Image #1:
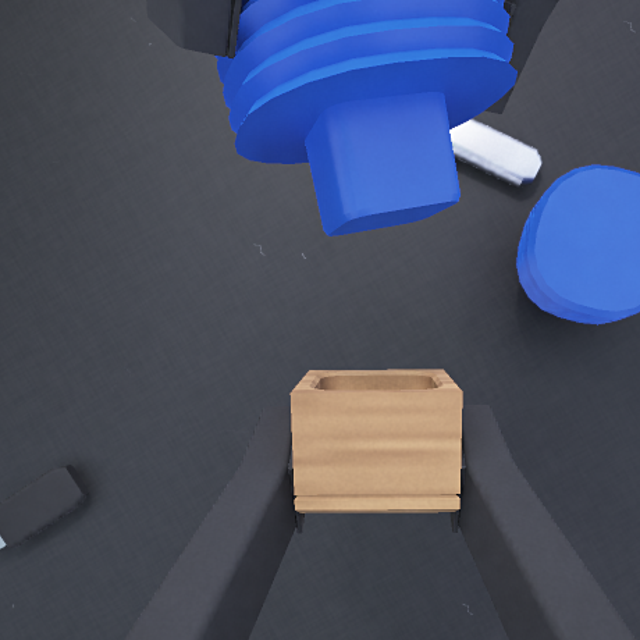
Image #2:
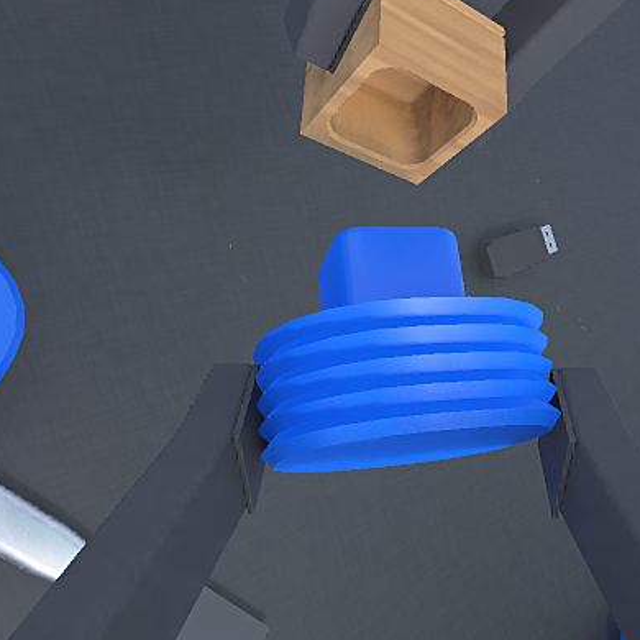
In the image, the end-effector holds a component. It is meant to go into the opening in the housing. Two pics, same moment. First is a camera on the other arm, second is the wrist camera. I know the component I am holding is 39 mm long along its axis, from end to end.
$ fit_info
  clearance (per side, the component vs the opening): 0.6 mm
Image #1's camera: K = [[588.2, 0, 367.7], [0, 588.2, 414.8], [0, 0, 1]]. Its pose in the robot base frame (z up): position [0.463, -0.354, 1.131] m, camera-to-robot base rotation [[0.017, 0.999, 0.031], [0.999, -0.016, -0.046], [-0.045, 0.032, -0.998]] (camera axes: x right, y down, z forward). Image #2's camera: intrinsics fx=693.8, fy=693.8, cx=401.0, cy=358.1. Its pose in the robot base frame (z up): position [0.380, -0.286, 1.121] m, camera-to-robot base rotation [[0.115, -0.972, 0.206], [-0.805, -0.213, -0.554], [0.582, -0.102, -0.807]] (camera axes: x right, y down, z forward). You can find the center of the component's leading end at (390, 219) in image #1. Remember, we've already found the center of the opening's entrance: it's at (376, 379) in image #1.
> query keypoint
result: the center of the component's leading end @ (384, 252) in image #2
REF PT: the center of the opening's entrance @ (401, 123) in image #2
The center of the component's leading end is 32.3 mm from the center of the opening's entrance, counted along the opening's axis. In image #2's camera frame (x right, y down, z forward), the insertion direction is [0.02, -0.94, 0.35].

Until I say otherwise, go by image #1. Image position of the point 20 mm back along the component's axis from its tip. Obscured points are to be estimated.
(370, 114)
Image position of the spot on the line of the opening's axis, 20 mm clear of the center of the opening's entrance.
(375, 282)
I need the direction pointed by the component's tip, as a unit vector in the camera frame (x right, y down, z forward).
[0.20, 0.96, 0.19]
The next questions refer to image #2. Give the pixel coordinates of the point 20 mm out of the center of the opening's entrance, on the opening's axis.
(398, 203)
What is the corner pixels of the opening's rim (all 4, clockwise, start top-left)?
(384, 62), (484, 115), (414, 173), (321, 131)
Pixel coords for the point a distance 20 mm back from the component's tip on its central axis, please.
(397, 350)
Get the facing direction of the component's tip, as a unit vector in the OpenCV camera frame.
[-0.13, -0.96, 0.24]
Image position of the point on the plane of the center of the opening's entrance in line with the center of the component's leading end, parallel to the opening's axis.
(389, 118)
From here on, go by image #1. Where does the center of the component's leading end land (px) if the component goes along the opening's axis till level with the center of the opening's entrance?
(390, 379)
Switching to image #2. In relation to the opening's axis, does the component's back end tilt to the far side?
Yes
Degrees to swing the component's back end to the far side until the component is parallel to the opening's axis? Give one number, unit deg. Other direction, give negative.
-7
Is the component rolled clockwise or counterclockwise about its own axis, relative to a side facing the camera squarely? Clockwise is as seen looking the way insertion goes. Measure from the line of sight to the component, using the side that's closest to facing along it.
Clockwise
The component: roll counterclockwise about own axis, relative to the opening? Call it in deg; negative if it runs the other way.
18
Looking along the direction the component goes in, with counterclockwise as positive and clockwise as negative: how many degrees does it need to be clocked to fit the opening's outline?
-18°
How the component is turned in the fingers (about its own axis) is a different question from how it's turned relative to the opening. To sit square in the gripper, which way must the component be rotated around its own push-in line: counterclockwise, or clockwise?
It must be rotated counterclockwise, by 17 degrees.
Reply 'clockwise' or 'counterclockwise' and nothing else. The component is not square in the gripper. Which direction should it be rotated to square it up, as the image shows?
counterclockwise
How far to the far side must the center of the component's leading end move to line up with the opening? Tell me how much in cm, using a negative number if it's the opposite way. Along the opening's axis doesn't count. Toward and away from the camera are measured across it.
0.16
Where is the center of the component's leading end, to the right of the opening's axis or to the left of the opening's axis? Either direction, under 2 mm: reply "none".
Left
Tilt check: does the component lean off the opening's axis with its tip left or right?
Left
